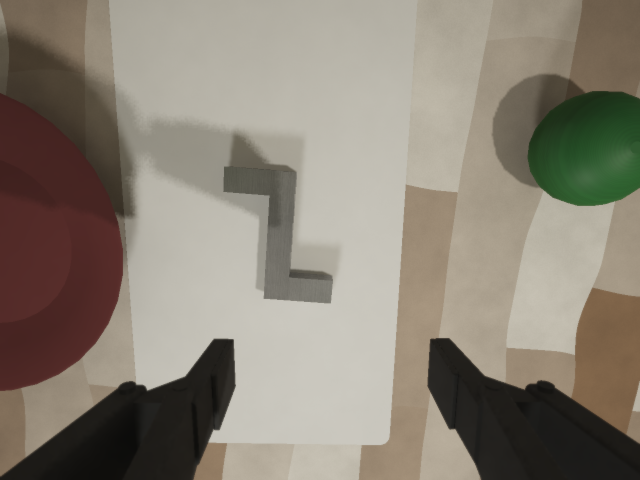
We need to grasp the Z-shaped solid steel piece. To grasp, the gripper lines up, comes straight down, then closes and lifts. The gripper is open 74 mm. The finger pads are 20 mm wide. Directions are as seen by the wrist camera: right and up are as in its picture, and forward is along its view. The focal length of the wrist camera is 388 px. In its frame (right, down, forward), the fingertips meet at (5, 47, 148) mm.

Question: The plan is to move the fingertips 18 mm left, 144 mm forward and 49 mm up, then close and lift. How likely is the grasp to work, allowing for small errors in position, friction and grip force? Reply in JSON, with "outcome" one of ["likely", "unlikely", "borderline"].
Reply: {"outcome": "likely"}

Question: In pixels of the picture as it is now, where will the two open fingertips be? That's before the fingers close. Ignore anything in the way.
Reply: (252, 236) and (351, 236)

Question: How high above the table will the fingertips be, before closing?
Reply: 8 mm

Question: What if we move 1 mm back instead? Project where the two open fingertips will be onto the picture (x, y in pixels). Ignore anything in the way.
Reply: (234, 363) and (429, 363)

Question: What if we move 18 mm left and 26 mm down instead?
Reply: (187, 431) and (380, 430)

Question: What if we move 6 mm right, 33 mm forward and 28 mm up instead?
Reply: (262, 279) and (420, 279)

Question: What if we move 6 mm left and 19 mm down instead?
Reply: (219, 412) and (412, 412)

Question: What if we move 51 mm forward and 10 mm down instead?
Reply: (256, 351) and (400, 351)

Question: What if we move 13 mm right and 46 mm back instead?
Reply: (247, 417) and (525, 416)

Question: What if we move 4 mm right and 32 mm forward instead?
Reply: (259, 340) and (418, 340)
